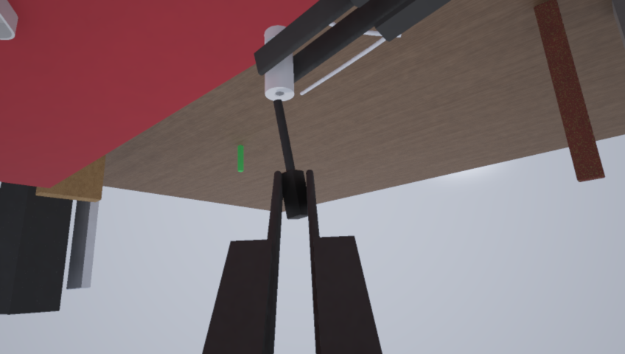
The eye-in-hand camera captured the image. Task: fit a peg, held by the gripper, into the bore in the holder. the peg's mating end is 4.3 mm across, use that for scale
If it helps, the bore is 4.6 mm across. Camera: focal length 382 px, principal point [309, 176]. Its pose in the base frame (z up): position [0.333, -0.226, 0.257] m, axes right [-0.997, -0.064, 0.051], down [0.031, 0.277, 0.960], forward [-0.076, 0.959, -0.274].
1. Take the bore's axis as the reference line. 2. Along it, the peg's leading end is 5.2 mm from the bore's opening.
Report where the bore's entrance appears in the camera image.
[279, 94]
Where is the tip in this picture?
[277, 101]
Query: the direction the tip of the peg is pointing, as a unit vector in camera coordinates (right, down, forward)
[-0.19, -0.96, 0.23]
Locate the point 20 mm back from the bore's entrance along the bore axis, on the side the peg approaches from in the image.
[280, 131]
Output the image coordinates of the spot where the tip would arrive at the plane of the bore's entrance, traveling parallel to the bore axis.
[277, 91]
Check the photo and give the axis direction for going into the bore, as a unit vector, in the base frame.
[-0.01, 0.01, -1.00]
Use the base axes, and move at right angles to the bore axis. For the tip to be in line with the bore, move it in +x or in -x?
-x
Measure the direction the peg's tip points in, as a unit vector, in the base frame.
[0.14, -0.04, -0.99]
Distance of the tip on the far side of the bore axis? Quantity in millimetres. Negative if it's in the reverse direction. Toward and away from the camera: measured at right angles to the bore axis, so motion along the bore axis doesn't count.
-2.7
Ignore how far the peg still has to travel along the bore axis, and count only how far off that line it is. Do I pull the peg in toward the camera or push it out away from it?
Push it out away from the camera, 2.7 mm.
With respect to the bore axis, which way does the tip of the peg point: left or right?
Left
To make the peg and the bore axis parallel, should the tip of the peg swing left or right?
Right
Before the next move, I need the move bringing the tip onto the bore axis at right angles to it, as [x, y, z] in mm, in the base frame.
[-1.1, 2.7, 0.0]
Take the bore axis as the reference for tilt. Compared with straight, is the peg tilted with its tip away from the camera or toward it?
It's tilted with its tip toward the camera.
